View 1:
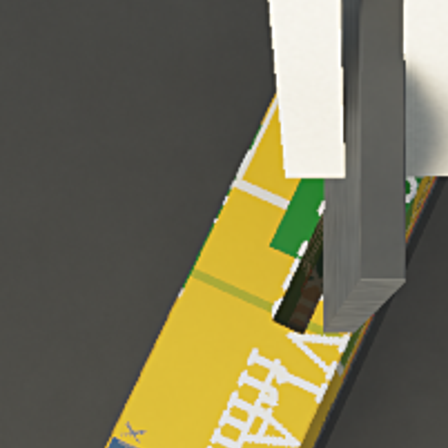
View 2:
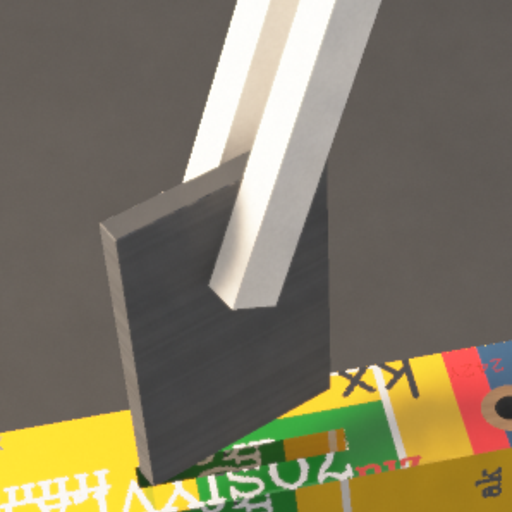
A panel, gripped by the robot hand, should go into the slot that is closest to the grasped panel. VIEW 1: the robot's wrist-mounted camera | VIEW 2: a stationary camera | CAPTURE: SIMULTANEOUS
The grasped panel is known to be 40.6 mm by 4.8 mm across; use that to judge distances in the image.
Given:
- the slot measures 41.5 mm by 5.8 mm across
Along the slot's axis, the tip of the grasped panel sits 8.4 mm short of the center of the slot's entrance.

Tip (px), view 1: (338, 205)
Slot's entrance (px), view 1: (340, 214)
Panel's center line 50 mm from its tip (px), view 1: (368, 126)
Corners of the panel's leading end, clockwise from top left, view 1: (324, 81), (354, 82), (353, 333), (322, 332)
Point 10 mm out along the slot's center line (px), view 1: (338, 203)
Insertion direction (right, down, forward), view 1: [0.01, 0.15, 0.99]
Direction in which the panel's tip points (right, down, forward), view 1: [-0.09, 0.15, 0.98]
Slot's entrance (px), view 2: (242, 458)
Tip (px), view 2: (237, 429)
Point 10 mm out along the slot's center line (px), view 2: (236, 423)
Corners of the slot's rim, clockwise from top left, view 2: (134, 467), (343, 428), (349, 449), (138, 489)
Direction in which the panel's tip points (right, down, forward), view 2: [-0.06, 0.56, 0.83]
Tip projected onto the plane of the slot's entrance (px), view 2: (242, 458)
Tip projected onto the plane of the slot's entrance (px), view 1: (340, 214)
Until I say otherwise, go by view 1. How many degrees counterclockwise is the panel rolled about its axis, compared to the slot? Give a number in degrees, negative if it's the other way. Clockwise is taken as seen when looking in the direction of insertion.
24
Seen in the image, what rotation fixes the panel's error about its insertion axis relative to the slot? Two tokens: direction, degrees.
clockwise 24
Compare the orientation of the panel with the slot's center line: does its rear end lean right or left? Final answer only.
Right
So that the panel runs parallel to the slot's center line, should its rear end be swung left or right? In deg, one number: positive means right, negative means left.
-6
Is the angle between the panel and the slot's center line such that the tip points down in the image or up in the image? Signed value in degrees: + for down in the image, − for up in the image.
0
